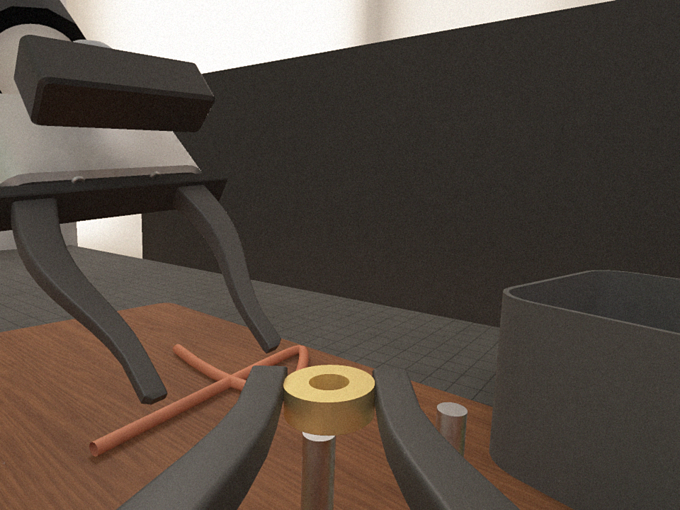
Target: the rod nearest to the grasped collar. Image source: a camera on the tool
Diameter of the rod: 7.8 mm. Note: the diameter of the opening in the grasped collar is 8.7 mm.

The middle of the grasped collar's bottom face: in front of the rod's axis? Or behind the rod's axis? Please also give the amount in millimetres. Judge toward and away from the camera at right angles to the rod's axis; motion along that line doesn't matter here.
In front, 5.6 mm
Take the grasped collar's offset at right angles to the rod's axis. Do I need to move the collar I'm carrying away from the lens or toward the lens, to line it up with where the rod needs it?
I need to move it away from the lens.
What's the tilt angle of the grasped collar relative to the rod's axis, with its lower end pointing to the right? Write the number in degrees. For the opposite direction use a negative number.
2
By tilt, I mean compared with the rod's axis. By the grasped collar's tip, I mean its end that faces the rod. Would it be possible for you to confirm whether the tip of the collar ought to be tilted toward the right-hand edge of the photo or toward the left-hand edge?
It ought to be tilted toward the left-hand edge.
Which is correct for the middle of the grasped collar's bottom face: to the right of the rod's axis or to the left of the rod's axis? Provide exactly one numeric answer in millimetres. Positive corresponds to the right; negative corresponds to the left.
2.1
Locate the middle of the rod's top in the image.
(319, 432)
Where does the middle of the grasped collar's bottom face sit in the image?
(329, 412)
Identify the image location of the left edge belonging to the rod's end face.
(302, 431)
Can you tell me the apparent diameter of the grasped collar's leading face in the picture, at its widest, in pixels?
90 px
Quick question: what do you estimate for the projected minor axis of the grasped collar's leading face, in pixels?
43 px
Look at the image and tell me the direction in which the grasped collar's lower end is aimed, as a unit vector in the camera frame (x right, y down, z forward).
[0.00, 0.99, 0.13]
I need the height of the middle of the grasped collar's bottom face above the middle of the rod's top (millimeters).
7.7 mm
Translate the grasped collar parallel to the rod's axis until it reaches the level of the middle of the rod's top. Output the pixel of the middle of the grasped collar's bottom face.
(328, 446)
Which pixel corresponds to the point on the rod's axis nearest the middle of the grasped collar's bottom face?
(320, 400)
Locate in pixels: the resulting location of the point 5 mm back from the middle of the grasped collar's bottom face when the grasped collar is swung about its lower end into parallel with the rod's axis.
(330, 390)
